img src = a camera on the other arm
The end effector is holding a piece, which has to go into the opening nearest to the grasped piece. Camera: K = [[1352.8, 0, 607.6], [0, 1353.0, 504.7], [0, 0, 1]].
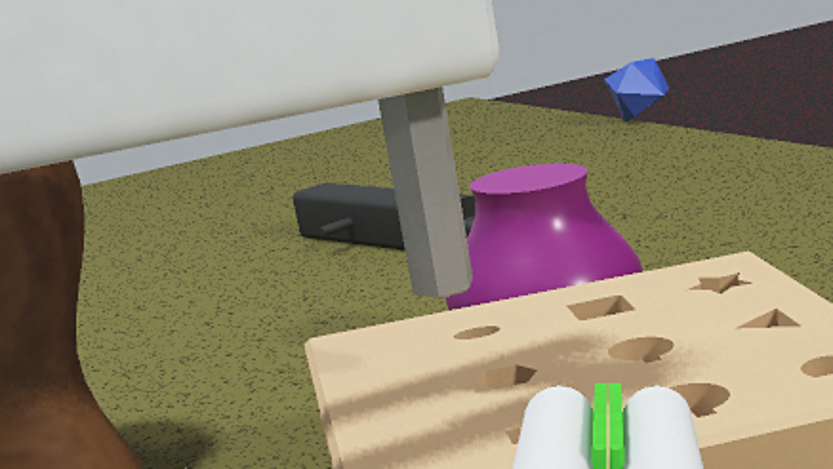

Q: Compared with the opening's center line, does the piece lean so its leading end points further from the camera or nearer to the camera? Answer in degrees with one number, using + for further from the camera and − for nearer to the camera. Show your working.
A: If it were straight, the piece would be seen about 74° from end-on
It's seen about 71° from end-on
Its tail end leans 74 - 71 = 3° nearer to the camera, so its leading end points further from the camera
Answer: +3

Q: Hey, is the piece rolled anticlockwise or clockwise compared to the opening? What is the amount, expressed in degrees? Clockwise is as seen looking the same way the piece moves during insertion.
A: Anticlockwise, 13°
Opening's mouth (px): [505, 376]
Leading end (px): [443, 288]
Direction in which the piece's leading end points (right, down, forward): [0.10, 0.87, 0.48]
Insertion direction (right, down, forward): [0.12, 0.89, 0.44]
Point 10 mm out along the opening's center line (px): [494, 307]

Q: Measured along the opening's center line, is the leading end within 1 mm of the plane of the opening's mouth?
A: No
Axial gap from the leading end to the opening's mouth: 14.1 mm
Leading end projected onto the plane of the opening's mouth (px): [461, 386]
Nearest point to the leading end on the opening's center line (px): [489, 278]
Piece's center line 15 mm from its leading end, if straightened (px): [423, 175]
